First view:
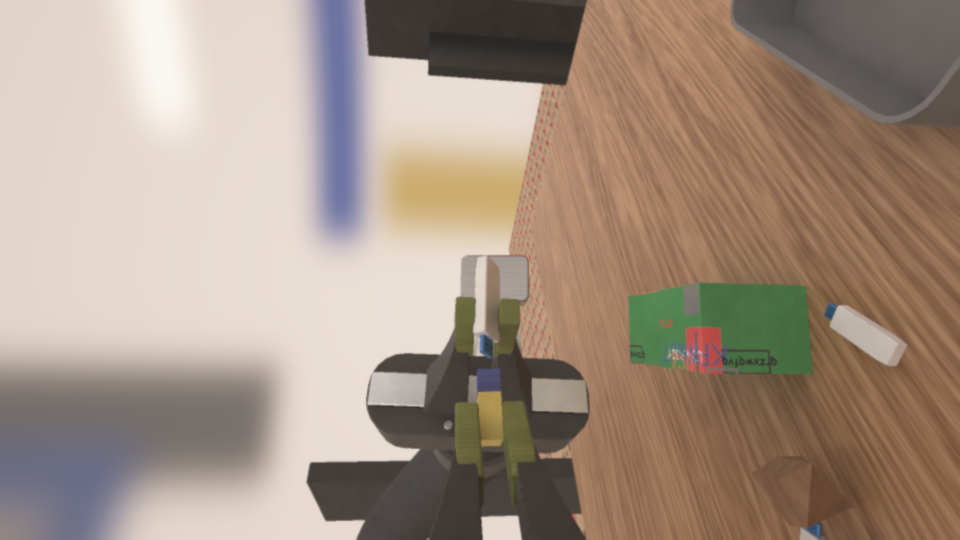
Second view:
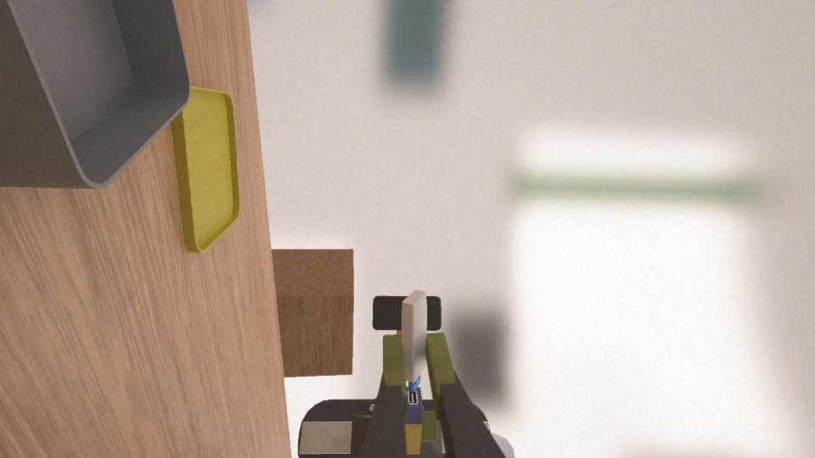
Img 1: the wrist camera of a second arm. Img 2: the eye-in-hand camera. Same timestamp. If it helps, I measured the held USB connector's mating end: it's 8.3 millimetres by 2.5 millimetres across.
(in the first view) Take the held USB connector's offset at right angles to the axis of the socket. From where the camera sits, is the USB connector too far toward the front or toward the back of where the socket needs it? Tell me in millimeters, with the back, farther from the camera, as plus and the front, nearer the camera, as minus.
+4.6 mm

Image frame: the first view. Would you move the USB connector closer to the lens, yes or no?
Yes

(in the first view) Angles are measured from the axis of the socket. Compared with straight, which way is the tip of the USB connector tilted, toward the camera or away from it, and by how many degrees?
Toward the camera, 2.4°

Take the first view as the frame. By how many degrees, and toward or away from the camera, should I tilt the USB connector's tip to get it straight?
2.4 degrees, away from the camera.

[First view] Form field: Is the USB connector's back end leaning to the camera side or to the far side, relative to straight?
The back end leans 2.4° to the far side.

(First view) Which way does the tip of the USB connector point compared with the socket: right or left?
Left

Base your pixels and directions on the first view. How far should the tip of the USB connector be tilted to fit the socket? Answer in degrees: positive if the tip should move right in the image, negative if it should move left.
+3.5°

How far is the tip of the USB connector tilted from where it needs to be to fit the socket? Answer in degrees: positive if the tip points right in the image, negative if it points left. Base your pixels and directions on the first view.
-3.5°
